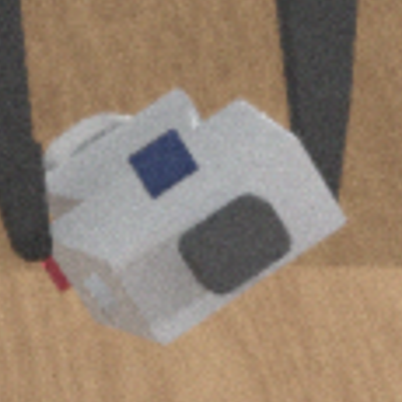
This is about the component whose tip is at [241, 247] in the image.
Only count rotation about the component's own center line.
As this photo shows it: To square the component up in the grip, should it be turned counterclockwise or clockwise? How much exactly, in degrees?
Clockwise, 30°

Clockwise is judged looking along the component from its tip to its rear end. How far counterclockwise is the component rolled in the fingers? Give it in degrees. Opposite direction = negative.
30

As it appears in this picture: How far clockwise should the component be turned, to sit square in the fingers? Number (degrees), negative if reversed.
30

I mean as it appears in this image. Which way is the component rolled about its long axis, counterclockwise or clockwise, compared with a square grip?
Counterclockwise
